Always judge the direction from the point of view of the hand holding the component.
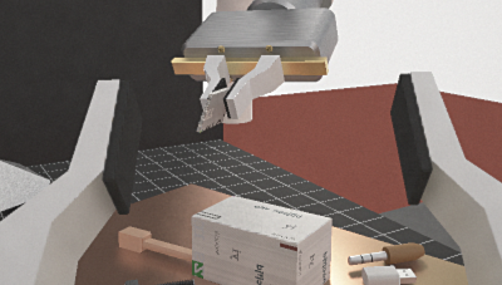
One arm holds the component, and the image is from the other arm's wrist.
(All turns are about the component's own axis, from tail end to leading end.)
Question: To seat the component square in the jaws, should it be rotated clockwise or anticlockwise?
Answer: clockwise

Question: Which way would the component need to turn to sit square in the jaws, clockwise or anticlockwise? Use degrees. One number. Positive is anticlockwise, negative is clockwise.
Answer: -23
